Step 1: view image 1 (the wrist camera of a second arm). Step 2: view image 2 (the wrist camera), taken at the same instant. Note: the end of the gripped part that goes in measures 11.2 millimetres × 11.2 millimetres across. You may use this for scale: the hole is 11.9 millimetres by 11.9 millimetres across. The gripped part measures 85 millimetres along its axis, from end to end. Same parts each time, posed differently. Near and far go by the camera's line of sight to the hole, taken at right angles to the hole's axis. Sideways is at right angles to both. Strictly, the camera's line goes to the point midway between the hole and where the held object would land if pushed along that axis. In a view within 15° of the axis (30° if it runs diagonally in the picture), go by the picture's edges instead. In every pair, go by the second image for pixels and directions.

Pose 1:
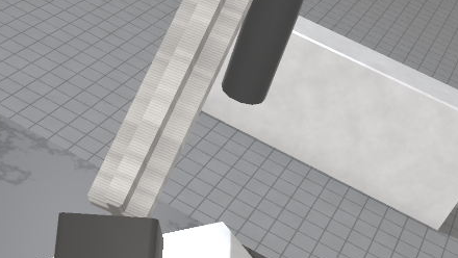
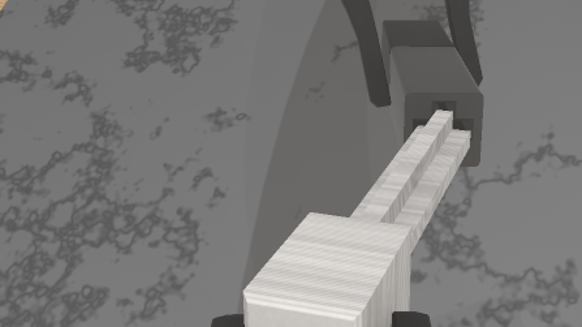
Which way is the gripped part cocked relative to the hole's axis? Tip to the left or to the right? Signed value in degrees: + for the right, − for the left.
19

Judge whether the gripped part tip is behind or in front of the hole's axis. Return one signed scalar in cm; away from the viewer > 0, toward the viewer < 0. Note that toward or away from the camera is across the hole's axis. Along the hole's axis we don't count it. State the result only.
0.01

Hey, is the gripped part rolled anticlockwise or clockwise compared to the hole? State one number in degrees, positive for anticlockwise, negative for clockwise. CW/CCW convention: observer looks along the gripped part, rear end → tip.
0

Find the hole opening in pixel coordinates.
(443, 130)

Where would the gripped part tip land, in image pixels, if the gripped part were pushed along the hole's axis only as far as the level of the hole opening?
(442, 130)

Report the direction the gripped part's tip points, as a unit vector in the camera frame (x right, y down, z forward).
[0.28, -0.34, 0.90]

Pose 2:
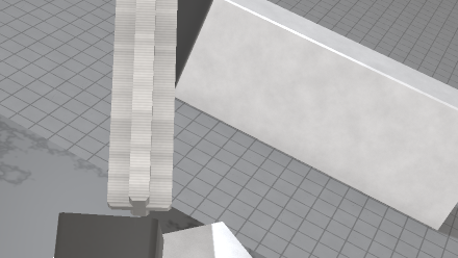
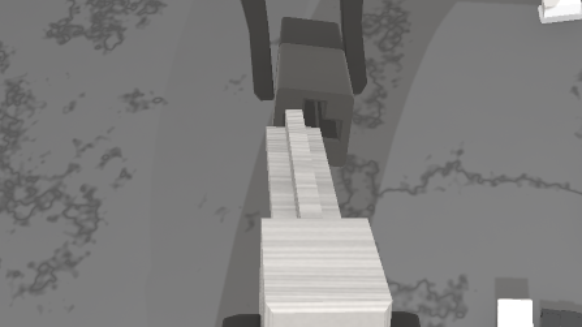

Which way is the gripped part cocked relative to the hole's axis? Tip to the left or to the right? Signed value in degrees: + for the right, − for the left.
-3

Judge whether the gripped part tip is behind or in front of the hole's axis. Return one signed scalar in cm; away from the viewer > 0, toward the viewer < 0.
-0.02

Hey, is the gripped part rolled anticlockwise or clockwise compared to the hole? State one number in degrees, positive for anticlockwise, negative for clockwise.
4

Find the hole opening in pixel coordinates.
(311, 128)

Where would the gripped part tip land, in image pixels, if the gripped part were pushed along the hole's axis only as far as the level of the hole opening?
(292, 127)

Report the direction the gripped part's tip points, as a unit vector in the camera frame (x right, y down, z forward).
[-0.14, -0.34, 0.93]

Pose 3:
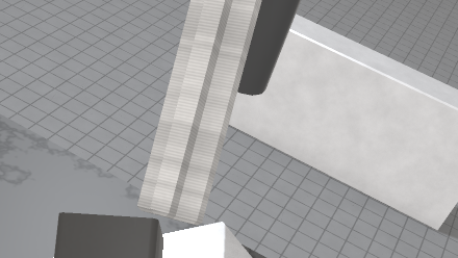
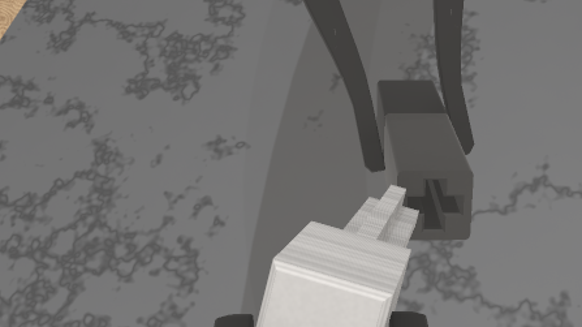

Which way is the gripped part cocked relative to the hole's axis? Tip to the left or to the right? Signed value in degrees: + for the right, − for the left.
7

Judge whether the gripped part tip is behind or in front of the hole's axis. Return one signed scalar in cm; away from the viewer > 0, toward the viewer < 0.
-0.23

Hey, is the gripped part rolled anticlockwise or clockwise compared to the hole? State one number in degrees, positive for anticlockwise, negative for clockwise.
-13

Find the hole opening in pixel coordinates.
(434, 205)

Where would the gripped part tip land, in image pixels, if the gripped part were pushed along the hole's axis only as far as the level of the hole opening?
(391, 206)

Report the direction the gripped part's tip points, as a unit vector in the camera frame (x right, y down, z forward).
[0.13, -0.11, 0.99]

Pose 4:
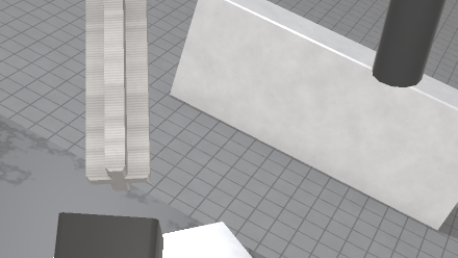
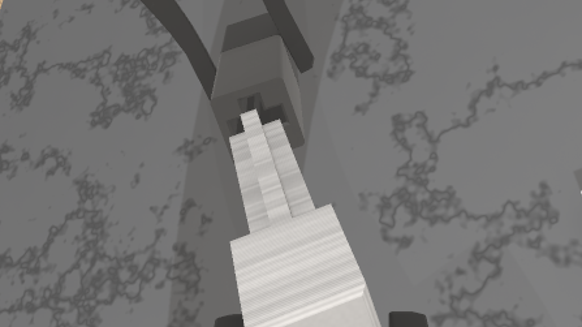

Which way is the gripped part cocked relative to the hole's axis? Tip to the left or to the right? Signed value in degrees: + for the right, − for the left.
-7

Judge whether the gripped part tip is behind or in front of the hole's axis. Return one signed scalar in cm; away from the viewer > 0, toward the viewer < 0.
-0.02

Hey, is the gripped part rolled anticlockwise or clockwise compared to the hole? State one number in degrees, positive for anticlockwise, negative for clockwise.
0

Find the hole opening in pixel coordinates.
(258, 122)

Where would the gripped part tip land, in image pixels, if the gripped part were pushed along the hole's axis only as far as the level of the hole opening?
(257, 121)

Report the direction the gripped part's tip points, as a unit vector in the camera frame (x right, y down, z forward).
[-0.23, -0.34, 0.91]

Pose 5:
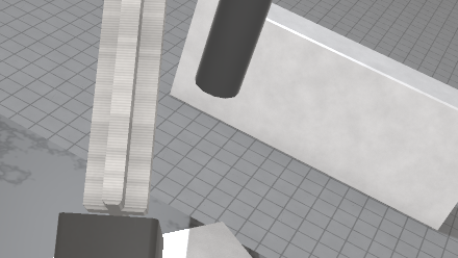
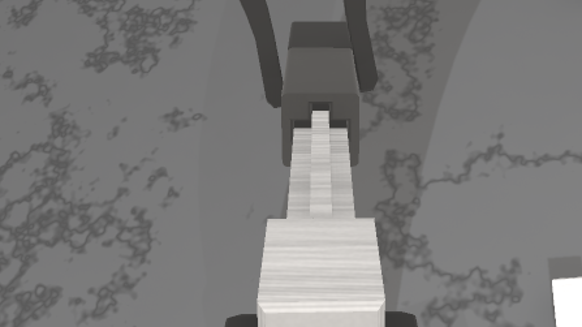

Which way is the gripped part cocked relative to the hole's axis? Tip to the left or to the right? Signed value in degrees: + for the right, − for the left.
0

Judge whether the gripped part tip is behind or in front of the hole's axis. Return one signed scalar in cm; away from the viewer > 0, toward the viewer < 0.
0.00

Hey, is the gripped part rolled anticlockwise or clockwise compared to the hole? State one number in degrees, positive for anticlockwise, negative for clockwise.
0

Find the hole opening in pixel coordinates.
(320, 130)

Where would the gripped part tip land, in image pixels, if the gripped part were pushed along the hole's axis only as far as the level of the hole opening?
(320, 130)

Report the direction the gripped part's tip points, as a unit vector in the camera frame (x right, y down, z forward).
[-0.06, -0.34, 0.94]
